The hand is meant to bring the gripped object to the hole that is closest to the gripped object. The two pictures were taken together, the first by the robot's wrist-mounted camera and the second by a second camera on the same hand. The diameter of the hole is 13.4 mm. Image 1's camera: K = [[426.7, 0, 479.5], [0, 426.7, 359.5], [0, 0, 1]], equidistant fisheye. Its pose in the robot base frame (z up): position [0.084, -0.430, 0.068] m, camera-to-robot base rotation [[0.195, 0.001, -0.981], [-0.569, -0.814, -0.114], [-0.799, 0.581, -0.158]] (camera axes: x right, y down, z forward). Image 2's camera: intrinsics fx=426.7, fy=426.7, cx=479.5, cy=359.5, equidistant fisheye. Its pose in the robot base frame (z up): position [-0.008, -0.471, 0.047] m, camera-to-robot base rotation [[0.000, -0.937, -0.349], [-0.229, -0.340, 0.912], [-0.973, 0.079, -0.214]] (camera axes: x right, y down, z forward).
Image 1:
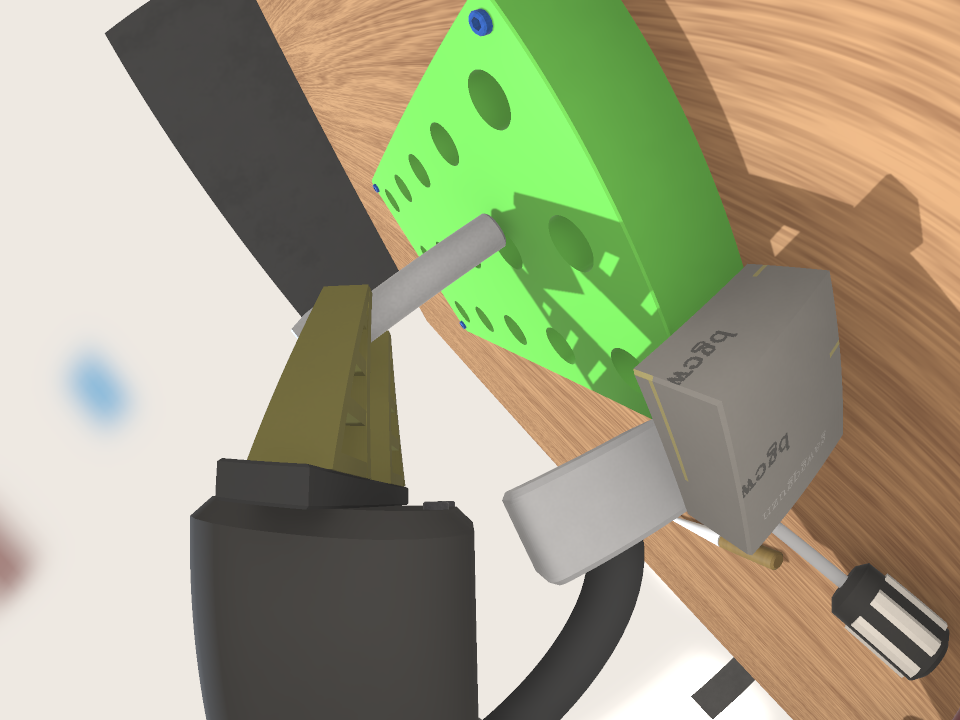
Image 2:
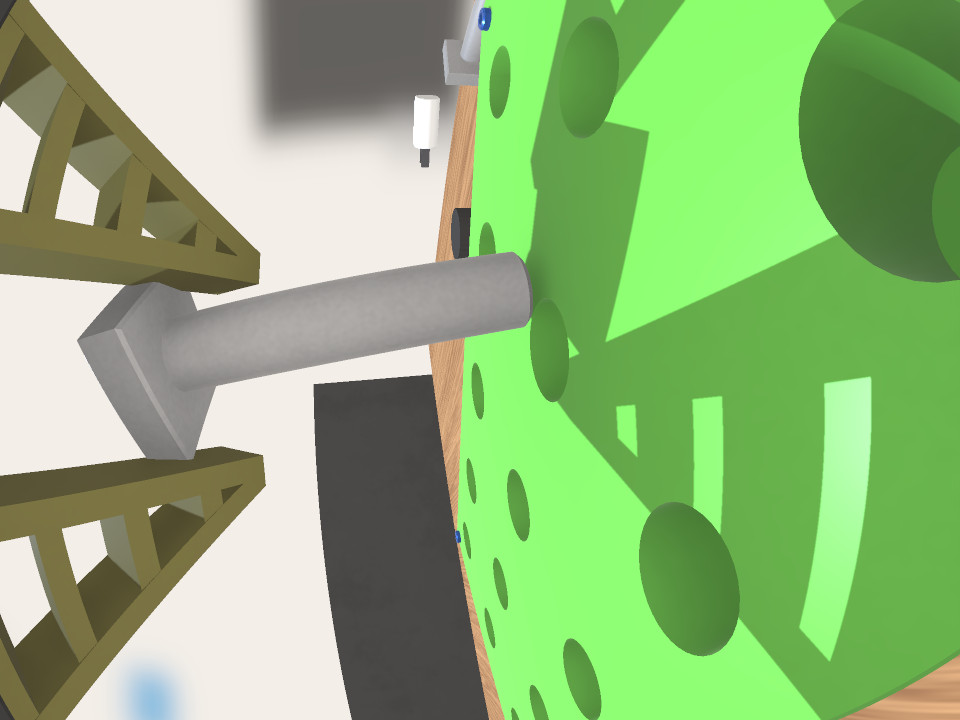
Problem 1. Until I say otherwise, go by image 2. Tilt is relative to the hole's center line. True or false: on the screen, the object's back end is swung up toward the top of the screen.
False

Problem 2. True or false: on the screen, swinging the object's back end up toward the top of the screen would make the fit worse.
False

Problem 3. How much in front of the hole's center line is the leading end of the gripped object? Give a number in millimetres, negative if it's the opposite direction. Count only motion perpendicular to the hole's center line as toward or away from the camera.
-3

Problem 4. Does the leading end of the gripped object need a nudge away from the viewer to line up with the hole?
no

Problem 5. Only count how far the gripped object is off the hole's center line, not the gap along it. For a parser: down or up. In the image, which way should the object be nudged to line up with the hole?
down

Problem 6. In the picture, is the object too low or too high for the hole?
It's too high in the picture.
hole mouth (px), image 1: x=506, y=248
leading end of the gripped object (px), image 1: x=495, y=228
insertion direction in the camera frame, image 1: [0.80, -0.58, 0.16]
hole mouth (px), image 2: x=547, y=350
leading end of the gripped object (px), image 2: x=521, y=288
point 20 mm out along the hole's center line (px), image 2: x=389, y=362
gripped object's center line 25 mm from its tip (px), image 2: x=333, y=321
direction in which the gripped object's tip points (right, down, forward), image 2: [0.96, -0.19, 0.19]
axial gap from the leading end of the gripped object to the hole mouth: 2 mm
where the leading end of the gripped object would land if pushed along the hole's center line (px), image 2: x=534, y=288
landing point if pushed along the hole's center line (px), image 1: x=501, y=224
